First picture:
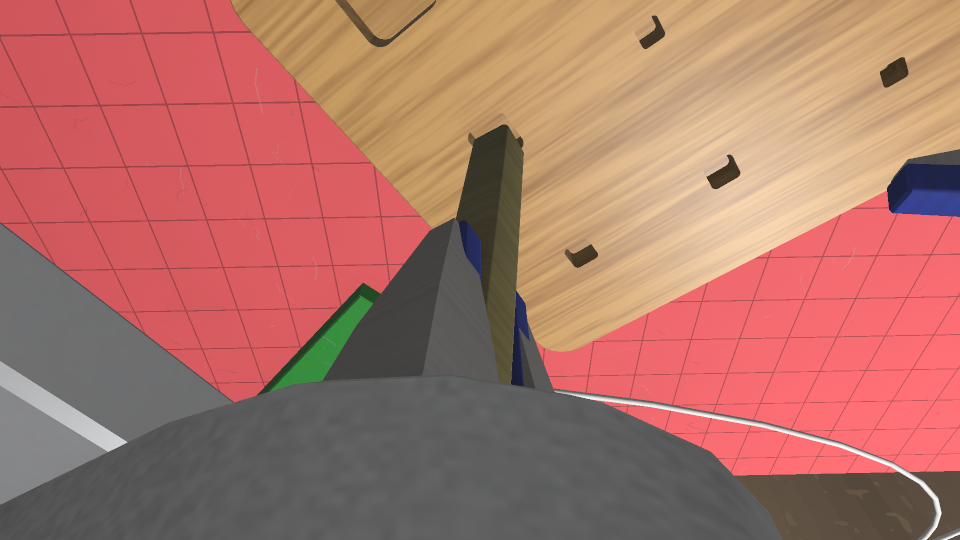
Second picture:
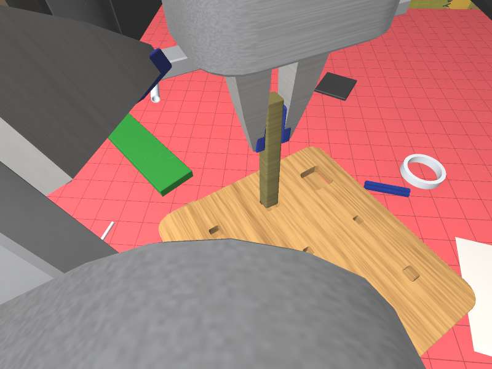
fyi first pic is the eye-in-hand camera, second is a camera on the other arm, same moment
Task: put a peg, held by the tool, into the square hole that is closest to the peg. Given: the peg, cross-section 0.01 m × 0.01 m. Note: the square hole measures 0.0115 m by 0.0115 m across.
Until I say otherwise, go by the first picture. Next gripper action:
Tilt the peg's rear end 6.2° right, pivoting on its tip. Twist it 5.3° counterclockwise, as seen from its rear end. Shift the peg 0.5 mm left and 0.9 mm toward the camera. Then push it straight in.
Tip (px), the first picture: [498, 148]
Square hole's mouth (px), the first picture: [495, 140]
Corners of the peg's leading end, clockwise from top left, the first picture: [471, 141], [506, 122], [525, 155], [491, 172]
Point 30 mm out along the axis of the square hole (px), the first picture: [501, 194]
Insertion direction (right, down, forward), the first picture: [-0.01, -0.57, 0.82]
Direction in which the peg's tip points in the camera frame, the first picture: [0.09, -0.61, 0.79]
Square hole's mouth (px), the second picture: [269, 202]
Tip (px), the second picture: [268, 201]
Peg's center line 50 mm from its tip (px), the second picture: [269, 145]
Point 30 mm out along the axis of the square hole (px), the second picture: [272, 176]
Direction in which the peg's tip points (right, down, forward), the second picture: [0.05, 0.68, 0.73]
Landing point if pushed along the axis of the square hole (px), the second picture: [268, 203]
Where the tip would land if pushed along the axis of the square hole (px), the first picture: [498, 143]

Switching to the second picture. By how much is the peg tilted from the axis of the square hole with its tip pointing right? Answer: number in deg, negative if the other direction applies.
+2.6

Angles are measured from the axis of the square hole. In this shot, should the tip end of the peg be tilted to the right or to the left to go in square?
It should be tilted to the left.
